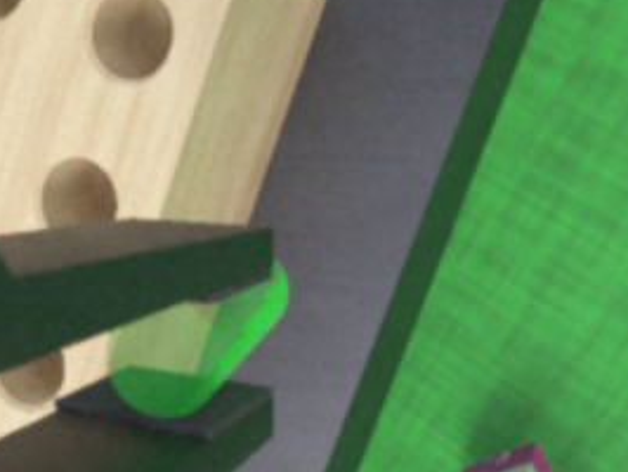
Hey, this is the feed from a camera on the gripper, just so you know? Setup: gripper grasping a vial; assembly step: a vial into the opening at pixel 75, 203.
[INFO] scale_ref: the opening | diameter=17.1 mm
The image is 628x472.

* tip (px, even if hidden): (247, 288)
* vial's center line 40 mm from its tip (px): (164, 355)
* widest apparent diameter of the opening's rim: 92 px
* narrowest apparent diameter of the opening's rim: 76 px
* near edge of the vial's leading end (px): (283, 277)
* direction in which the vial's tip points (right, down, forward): [0.22, 0.02, 0.98]
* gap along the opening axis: 12.5 mm
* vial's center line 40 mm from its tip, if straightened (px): (106, 365)
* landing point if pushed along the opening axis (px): (277, 272)
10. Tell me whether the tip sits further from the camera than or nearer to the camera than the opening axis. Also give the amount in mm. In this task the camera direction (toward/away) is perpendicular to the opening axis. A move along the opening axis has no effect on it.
nearer, 34.5 mm
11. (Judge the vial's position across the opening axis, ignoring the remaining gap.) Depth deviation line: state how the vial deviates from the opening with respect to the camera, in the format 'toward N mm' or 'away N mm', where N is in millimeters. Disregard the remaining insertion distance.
toward 34.5 mm
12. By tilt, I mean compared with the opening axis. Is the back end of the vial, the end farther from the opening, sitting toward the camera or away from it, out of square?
Toward the camera
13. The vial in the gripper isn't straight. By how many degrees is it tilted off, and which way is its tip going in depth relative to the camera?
11°, tip away from the camera
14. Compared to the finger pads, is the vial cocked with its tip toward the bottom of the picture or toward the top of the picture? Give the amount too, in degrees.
down, 1°
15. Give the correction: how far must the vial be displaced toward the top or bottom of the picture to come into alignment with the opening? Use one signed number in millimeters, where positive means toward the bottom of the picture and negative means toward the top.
-22.9 mm
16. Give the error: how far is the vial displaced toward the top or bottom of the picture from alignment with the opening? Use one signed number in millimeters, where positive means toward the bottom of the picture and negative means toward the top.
+22.9 mm
